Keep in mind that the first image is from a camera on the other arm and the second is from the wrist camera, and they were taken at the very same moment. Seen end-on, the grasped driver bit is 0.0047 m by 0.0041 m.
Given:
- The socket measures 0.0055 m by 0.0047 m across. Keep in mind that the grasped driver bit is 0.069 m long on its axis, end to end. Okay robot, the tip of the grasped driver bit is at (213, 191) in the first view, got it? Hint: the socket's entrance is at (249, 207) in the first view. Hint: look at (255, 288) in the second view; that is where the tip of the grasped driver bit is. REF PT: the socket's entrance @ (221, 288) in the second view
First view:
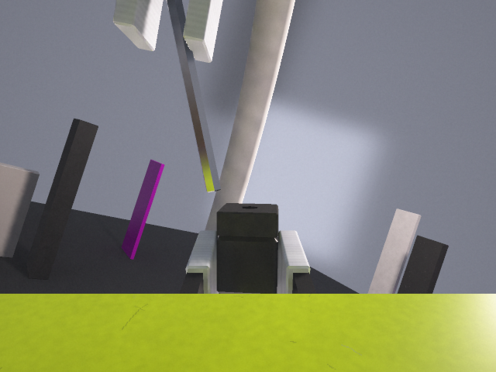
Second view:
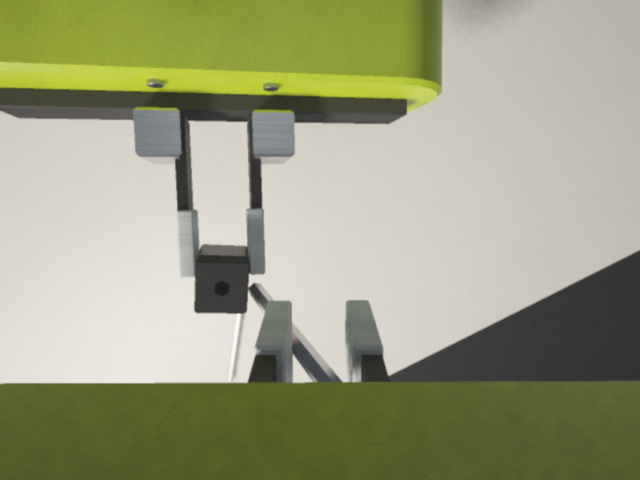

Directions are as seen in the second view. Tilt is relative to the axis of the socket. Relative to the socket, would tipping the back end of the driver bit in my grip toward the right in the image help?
No
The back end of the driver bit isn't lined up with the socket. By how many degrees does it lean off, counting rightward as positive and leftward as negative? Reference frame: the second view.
+12°
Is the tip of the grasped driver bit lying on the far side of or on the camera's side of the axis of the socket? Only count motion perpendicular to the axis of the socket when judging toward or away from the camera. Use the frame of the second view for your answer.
camera's side
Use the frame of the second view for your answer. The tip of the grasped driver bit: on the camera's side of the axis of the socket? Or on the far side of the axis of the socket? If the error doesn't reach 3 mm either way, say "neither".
neither
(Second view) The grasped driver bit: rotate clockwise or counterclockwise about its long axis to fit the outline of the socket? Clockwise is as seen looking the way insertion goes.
clockwise
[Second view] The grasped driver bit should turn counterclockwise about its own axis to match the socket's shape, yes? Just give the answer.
no
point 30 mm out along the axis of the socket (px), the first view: (250, 105)
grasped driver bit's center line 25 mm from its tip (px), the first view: (196, 106)
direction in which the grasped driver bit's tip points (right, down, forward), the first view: [0.19, 0.98, 0.09]
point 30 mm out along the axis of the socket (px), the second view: (218, 327)
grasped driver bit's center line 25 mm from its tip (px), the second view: (278, 318)
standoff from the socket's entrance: 4.9 mm
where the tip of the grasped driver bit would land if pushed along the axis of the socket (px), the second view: (254, 283)
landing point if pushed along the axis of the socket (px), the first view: (213, 207)
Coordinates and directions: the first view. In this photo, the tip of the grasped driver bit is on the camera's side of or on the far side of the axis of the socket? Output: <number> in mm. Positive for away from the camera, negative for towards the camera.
-0.6
